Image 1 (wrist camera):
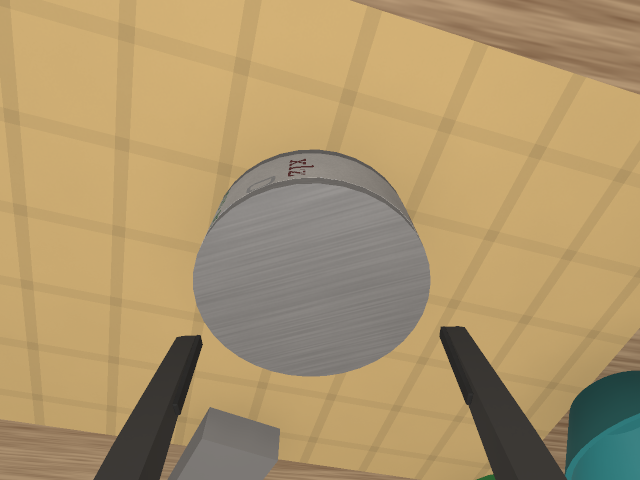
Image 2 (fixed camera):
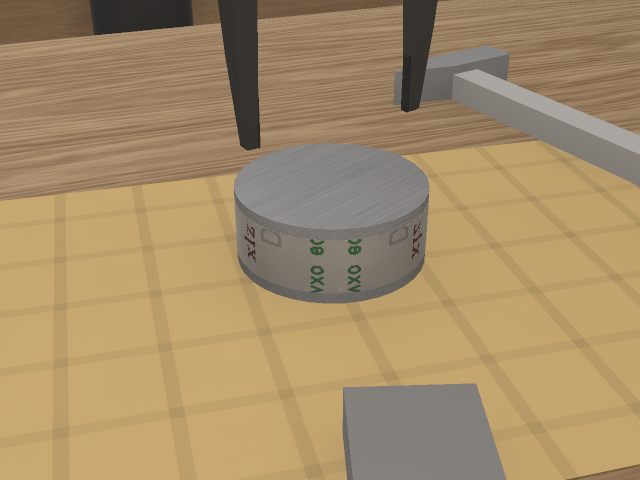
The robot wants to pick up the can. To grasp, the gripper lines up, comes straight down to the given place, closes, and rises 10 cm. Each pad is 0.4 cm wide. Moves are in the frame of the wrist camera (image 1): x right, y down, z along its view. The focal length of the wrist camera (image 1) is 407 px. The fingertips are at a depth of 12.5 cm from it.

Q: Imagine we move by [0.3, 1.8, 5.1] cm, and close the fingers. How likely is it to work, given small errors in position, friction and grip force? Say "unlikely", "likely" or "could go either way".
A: unlikely
